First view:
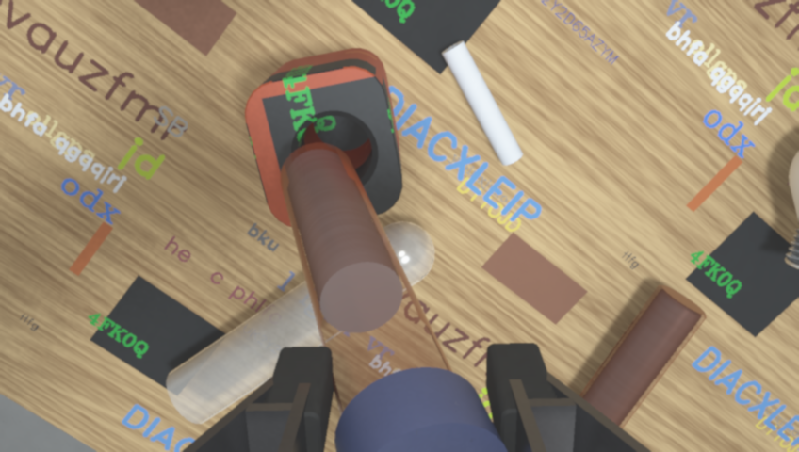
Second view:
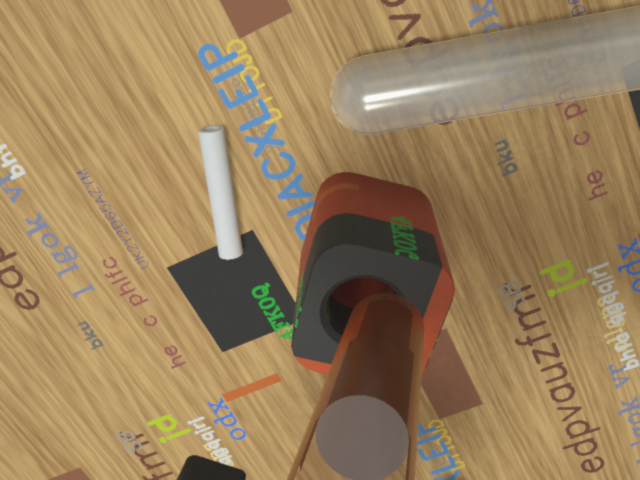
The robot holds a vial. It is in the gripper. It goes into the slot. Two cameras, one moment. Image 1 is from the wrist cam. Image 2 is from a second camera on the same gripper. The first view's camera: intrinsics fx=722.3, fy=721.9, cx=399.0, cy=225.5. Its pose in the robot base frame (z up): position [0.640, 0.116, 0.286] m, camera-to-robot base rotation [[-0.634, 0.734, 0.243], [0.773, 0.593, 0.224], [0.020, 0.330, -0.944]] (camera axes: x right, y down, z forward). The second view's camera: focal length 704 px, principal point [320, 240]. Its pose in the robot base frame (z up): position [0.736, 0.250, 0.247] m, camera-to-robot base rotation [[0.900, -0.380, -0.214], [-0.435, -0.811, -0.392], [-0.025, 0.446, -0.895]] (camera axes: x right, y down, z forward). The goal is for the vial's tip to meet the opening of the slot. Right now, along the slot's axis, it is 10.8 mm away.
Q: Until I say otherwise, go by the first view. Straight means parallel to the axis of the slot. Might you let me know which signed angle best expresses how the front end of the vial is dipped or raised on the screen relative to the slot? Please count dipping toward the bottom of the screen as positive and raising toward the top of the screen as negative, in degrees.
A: -9°

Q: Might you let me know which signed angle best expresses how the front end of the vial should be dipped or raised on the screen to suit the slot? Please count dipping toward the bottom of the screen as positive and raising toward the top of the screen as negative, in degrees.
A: +9°

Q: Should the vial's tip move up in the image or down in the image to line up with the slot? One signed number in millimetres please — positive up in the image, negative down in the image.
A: 4.3

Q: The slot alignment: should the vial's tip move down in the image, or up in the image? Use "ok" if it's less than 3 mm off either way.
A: Up

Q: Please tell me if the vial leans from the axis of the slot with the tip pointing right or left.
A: Left

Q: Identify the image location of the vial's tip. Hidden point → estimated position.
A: [316, 176]

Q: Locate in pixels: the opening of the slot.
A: [334, 154]

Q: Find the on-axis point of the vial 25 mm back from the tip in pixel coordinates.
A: [330, 212]

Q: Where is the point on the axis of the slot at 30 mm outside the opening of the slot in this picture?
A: [327, 179]

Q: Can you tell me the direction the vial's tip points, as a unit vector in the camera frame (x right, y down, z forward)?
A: [-0.25, -0.47, 0.85]

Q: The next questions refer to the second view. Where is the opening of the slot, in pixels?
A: [363, 313]

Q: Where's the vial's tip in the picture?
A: [386, 328]

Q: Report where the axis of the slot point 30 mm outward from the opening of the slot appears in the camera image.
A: [367, 372]

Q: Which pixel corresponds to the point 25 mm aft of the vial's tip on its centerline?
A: [379, 359]

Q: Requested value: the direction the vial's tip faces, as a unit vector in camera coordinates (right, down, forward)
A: [0.16, -0.21, 0.96]

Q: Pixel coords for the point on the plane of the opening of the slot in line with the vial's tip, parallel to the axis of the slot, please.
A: [384, 309]

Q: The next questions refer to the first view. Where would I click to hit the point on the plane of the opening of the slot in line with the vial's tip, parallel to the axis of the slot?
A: [319, 167]

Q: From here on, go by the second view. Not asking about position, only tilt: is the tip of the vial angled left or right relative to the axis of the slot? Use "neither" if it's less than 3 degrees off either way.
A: Right

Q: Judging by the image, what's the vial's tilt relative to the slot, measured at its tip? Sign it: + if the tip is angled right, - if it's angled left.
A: 7°
